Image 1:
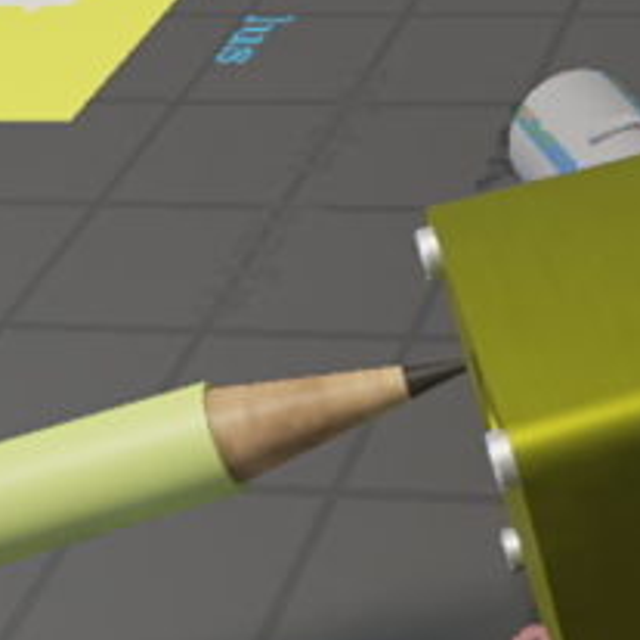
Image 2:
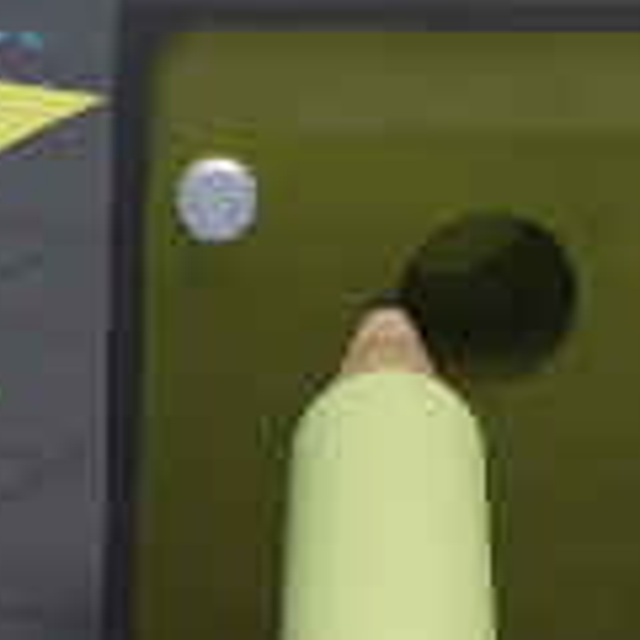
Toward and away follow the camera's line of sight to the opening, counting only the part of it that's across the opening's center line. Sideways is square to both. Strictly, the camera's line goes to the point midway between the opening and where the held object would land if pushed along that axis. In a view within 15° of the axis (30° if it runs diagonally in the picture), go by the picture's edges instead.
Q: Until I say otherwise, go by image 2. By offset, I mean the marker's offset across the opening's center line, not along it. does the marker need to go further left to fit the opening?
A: no
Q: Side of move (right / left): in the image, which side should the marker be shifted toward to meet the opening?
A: Right
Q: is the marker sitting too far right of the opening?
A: no
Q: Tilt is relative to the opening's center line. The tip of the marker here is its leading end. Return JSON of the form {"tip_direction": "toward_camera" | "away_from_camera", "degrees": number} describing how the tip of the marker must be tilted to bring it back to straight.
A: {"tip_direction": "away_from_camera", "degrees": 3}
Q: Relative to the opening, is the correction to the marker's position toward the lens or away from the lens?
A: Away from the lens
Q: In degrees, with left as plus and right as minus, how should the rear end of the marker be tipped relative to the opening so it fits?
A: -6°
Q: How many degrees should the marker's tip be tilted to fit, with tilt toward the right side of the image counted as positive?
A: -6°
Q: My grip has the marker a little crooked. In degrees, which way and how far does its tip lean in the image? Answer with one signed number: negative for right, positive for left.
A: -6°
